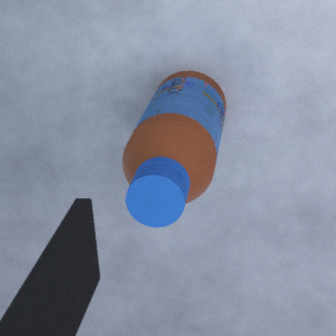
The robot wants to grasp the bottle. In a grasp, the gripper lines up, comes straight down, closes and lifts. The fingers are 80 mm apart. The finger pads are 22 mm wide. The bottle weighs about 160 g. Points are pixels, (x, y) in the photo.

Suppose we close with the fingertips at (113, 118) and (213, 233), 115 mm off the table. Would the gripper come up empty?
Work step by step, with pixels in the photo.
Way in: clear.
The fingers overlap it by 25 mm from their tips.
Width at the pads: 29 mm
Once gripped, the pads press on it about 30° from head-on.
Weight: about 160 g
Center of mass: (178, 138), 1 mm horizontally from the middle of where it's gripped
The pads can hold that.
Answer: No.
